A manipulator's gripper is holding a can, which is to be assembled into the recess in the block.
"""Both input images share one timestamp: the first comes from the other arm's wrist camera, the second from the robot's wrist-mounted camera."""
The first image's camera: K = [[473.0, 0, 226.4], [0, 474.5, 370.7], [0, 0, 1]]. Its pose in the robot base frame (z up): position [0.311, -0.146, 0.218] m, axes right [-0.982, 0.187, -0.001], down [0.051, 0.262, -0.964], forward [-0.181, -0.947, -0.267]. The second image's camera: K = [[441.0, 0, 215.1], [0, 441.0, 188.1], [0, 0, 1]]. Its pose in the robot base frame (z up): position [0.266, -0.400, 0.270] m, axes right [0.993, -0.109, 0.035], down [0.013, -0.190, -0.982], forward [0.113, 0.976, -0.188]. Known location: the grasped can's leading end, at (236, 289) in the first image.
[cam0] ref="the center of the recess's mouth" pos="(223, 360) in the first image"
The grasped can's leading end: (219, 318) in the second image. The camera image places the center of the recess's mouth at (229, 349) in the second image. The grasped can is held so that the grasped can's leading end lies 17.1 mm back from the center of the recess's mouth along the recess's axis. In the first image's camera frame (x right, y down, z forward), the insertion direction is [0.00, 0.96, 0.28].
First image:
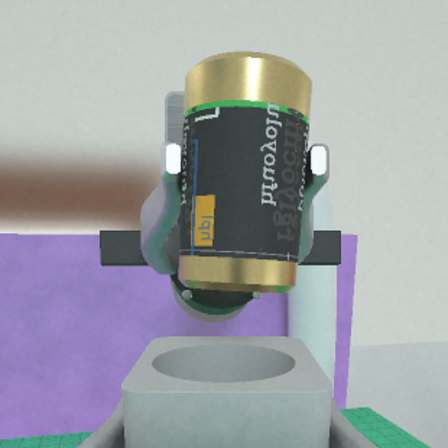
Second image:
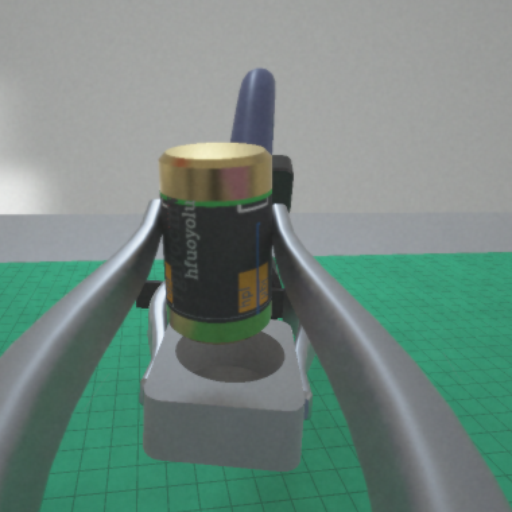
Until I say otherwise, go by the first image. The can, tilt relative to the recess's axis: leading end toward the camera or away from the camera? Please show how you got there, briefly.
If it were straight, the can would be seen about 83° from end-on
It's seen about 88° from end-on
Its rear end leans 88 - 83 = 5° away from the camera, so its leading end points toward the camera
Answer: toward
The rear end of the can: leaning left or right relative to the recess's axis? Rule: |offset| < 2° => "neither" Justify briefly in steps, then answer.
Leading end at (236, 289)
50 mm back along its center line: (248, 89)
If it were straight, that would be at (237, 83)
The difference has a component of 10.7 px right
At about 4.01 px/mm, that's 10.7 / 4.01 = 2.7 mm
Its rear end leans asin(2.7 / 50) = 3° that way, so its leading end points left
Answer: right
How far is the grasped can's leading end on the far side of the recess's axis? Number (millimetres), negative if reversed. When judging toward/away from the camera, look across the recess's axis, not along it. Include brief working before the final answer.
The first image: leading end at (236, 289), recess at (223, 360)
The second image: leading end at (219, 318), recess at (229, 349)
Let g be the gap along the axis, d the offset away from the first image's camera, and s the offset to the right in the first image
s ≈ 3.4 mm
In the first image it looks 19.6 mm out along the axis: 0.96 g + 0.26 d = 19.6
In the second image it looks 9.0 mm out along the axis: 0.87 g - 0.5 d + 0.02 s = 9.0
Solving: g = 17.2 mm, d = 12.0 mm
Answer: 12.0
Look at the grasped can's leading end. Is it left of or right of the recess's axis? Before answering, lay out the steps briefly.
Leading end at (236, 289), recess at (223, 360)
Gap along the axis ≈ 17.1 mm
Pushed straight in, it lands at (236, 349)
Its miss has a component of 12.3 px right
Scale that way ≈ 3.66 px/mm
Offset = 12.3 / 3.66 = 3.4 mm
Answer: right
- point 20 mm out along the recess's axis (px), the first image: (223, 283)
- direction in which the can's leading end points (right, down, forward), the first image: [-0.05, 0.98, 0.21]
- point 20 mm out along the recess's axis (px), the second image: (232, 294)
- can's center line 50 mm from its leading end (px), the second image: (215, 159)
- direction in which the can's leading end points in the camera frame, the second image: [0.02, 0.97, 0.24]
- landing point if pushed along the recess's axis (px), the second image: (217, 368)
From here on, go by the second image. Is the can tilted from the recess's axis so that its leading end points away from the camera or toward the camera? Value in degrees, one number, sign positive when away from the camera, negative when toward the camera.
5
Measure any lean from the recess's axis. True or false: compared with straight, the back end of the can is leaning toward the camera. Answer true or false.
true
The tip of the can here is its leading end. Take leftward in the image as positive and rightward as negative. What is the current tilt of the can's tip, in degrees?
-3°
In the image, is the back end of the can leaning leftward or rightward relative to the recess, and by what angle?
Leftward, 3°
